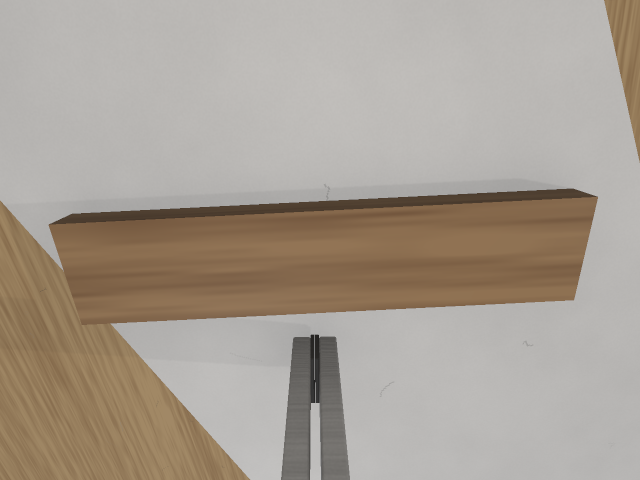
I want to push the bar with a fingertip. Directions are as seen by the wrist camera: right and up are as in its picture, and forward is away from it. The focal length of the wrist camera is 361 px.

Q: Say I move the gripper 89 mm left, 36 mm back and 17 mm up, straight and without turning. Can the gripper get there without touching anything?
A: Yes
